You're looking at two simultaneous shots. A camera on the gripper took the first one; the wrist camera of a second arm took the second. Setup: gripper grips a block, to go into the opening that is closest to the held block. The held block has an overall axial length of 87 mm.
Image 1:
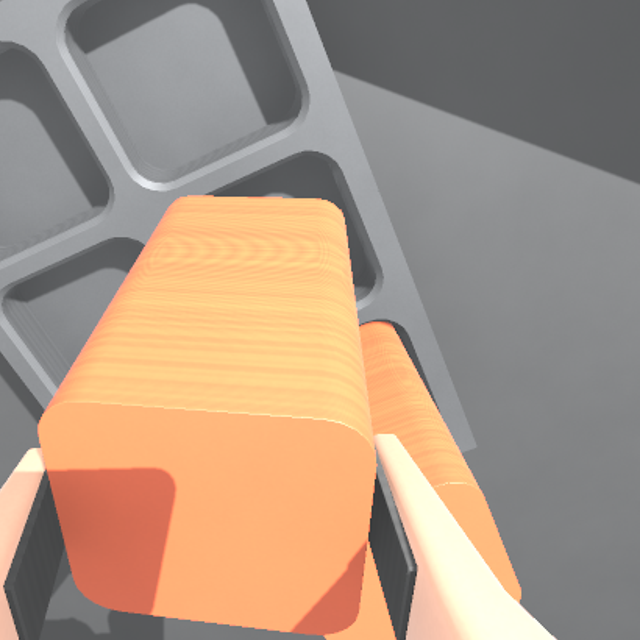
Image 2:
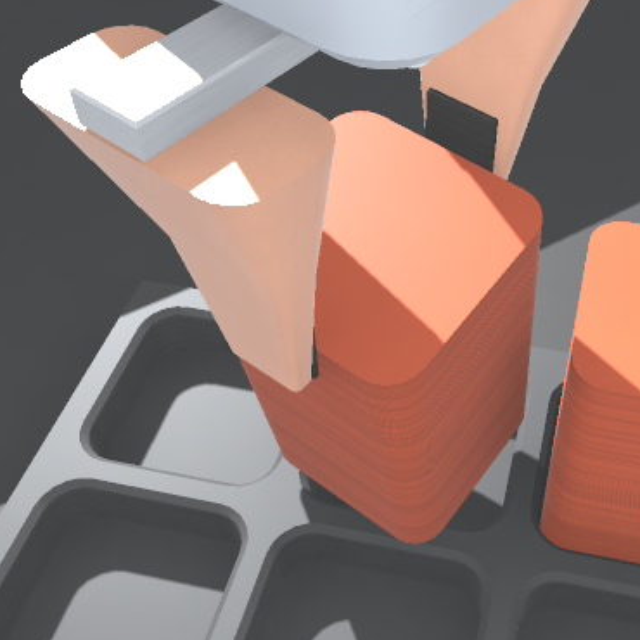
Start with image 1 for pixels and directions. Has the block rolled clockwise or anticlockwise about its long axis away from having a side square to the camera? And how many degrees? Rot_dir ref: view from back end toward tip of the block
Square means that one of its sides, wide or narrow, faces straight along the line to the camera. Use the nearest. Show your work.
Across its tip, its midline runs from (170, 273) to (341, 280)
Square to the camera, that would run from (170, 261) to (339, 293)
So it's rolled about 10° anticlockwise
Answer: 10° anticlockwise
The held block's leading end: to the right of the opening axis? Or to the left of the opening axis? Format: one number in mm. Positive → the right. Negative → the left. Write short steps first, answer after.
Tip at (254, 277), opening at (277, 258)
Gap along the axis ≈ 12.0 mm
Pushed straight in, it lands at (252, 261)
Its miss has a component of 24.8 px to the left
Scale that way ≈ 2.97 px/mm
Offset = 24.8 / 2.97 = 8.4 mm
Answer: -8.4
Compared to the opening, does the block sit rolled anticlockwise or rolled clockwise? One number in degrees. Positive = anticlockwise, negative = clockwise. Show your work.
Across its tip, its midline runs from (170, 273) to (341, 280)
Matched to the opening, that would run from (179, 302) to (336, 249)
So it's rolled about 24° clockwise
Answer: -24
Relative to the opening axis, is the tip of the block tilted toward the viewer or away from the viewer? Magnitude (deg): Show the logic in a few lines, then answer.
Tip at (254, 277)
50 mm back along its center line: (234, 383)
If it were straight, that would be at (265, 374)
The difference has a component of 5.8 px away from the viewer
At about 3.53 px/mm, that's 5.8 / 3.53 = 1.6 mm
Its back end leans asin(1.6 / 50) = 2° that way, so its tip points toward the viewer
Answer: 2° toward
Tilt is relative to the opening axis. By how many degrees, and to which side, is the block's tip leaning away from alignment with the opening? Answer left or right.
9 degrees, right
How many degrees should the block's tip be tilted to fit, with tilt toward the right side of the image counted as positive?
-9°
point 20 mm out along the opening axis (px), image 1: (283, 286)
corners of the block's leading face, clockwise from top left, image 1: (163, 195), (347, 199), (336, 351), (176, 342)
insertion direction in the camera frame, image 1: [-0.02, -0.38, 0.92]
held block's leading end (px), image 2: (403, 425)
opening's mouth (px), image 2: (419, 428)
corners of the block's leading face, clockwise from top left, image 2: (386, 313), (536, 404), (422, 556), (266, 447)
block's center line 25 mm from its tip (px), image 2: (396, 382)
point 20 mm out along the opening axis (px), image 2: (418, 388)
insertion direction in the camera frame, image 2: [-0.02, 0.65, 0.76]
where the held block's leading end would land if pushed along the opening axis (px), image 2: (404, 448)
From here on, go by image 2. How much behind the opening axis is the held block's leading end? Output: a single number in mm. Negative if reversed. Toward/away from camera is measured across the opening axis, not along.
-6.9
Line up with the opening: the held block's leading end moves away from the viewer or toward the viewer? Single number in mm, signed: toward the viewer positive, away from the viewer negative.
-6.9
